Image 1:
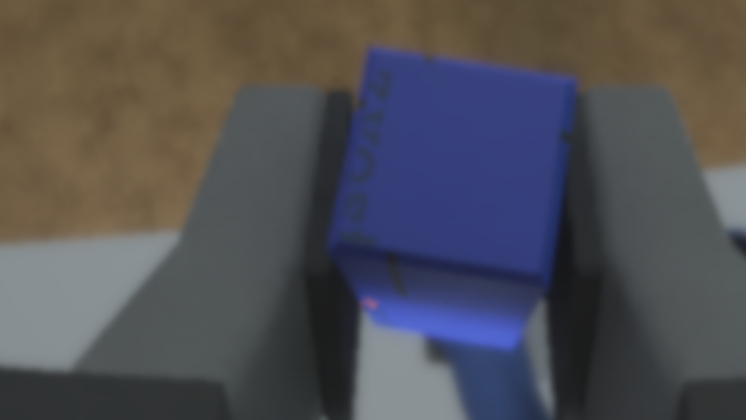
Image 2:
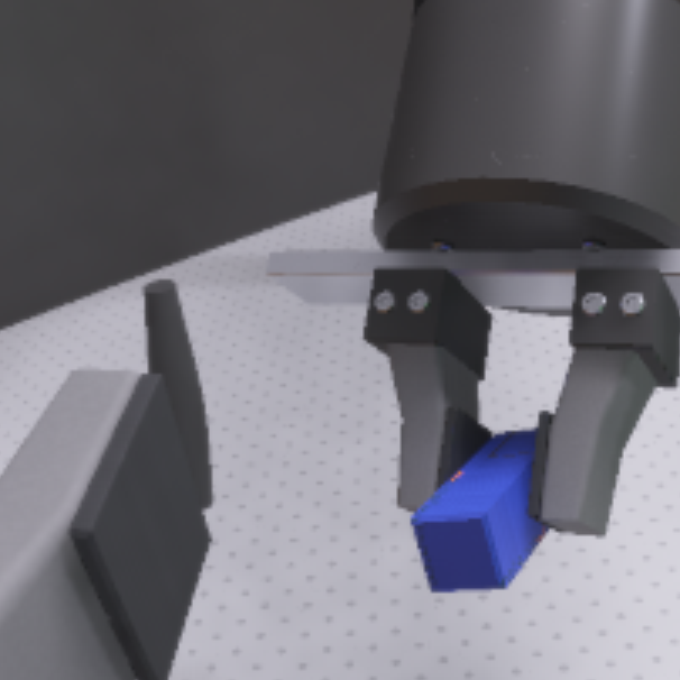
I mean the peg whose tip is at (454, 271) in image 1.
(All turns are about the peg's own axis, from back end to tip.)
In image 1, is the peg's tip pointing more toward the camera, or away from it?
away
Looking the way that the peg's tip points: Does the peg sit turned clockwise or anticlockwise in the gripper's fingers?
clockwise
